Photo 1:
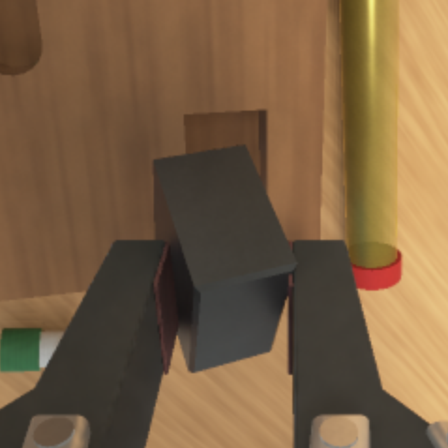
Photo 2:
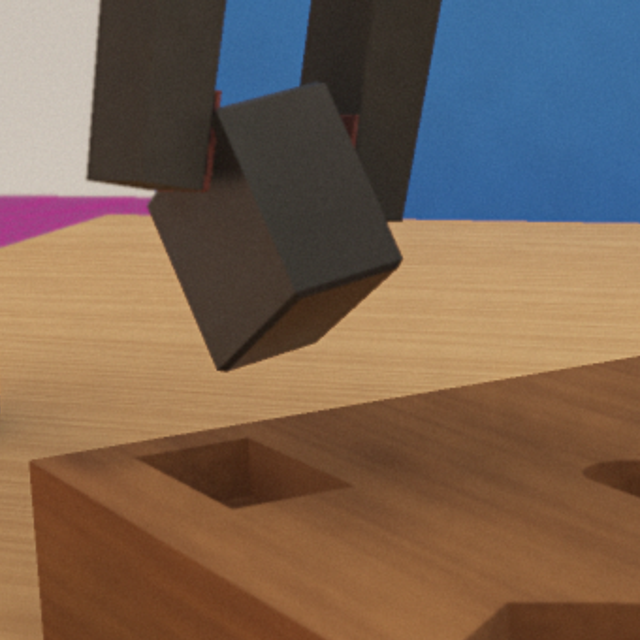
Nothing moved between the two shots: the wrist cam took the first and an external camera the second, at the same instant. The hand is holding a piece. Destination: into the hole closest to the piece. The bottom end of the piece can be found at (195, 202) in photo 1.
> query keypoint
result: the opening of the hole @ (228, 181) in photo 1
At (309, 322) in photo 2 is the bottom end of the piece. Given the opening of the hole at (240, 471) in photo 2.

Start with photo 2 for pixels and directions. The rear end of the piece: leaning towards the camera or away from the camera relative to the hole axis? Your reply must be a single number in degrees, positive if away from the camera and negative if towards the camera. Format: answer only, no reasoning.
24
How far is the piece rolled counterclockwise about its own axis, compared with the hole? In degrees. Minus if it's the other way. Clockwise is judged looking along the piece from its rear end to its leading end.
1
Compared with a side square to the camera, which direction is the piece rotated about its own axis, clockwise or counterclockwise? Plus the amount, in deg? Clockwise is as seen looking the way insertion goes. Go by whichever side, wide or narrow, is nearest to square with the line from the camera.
counterclockwise, 28 degrees
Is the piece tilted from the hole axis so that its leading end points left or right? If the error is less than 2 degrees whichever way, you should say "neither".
right
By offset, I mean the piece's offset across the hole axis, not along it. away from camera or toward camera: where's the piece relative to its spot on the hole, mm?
away from camera, 0.9 mm
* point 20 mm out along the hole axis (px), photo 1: (243, 213)
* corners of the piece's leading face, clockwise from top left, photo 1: (156, 158), (239, 145), (227, 237), (157, 252)
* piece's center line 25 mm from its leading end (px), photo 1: (232, 305)
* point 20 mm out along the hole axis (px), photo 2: (233, 337)
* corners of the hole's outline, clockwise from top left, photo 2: (134, 457), (248, 437), (355, 486), (232, 509)
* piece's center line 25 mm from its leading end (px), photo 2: (241, 168)
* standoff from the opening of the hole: 21.5 mm
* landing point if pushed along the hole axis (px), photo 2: (315, 466)
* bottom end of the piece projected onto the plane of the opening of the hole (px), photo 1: (184, 168)
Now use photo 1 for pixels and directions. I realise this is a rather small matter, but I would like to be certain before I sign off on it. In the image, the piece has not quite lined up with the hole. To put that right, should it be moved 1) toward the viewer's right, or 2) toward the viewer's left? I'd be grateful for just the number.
1
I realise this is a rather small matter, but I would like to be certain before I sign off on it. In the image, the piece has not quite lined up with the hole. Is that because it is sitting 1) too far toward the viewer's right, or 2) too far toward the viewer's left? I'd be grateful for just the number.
2
